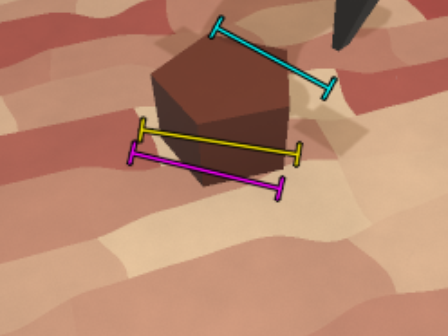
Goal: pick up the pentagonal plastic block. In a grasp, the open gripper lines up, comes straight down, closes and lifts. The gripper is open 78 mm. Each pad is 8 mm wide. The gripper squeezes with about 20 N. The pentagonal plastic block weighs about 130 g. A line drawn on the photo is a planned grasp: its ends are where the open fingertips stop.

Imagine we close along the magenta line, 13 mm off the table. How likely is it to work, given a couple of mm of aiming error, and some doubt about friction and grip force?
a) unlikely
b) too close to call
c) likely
a
